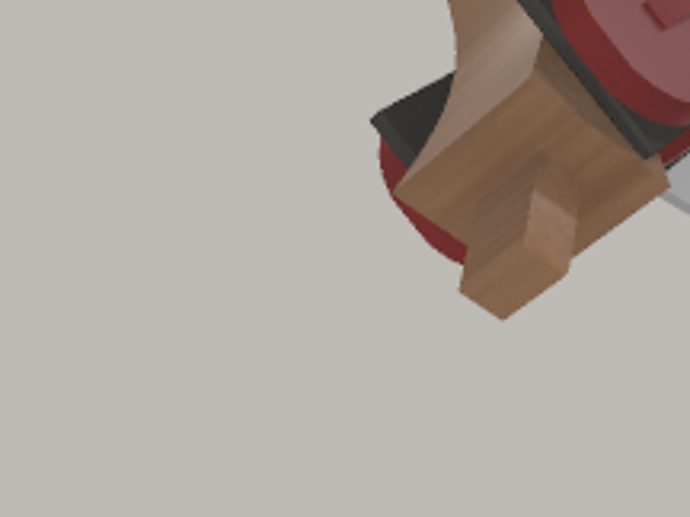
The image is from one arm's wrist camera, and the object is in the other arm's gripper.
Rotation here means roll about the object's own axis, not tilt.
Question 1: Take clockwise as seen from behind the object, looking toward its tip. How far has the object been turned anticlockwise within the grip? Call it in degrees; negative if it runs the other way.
2.2
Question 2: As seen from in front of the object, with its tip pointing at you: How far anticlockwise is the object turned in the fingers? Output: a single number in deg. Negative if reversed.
-2.2
